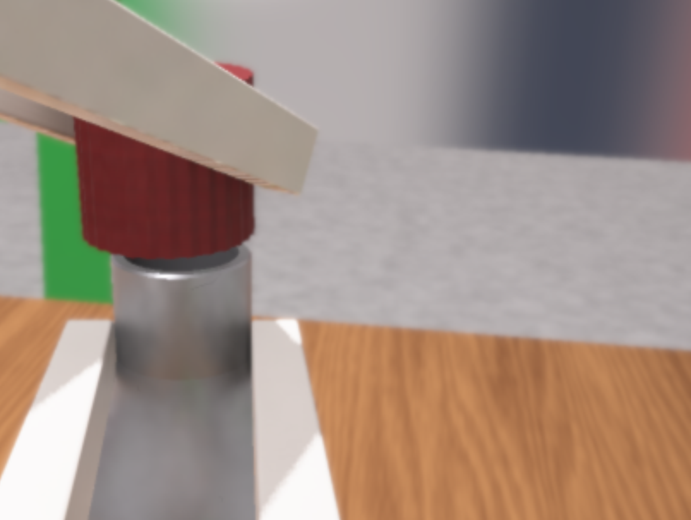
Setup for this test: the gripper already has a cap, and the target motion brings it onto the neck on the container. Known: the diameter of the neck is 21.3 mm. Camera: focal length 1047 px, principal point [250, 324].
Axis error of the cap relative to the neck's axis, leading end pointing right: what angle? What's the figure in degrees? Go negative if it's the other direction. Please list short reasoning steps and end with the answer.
Leading end at [169, 231]
10 mm back along its center line: [166, 166]
If it were straight, that would be at [166, 165]
The difference has a component of 0.5 px left
At about 6.8 px/mm, that's 0.5 / 6.8 = 0.1 mm
Its rear end leans asin(0.1 / 10) = 1° that way, so its leading end points right
Answer: 1

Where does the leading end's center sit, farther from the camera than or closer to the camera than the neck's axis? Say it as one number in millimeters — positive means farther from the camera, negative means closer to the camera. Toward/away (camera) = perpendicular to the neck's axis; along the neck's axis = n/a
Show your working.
Leading end at [169, 231], neck at [181, 252]
Gap along the axis ≈ 2.9 mm
Pushed straight on, it lands at [169, 249]
Its miss has a component of 3.0 px farther from the camera
Scale that way ≈ 2.07 px/mm
Offset = 3.0 / 2.07 = 1.4 mm
Answer: 1.4
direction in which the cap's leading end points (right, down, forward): [0.01, 0.92, 0.39]
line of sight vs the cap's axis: 73 degrees
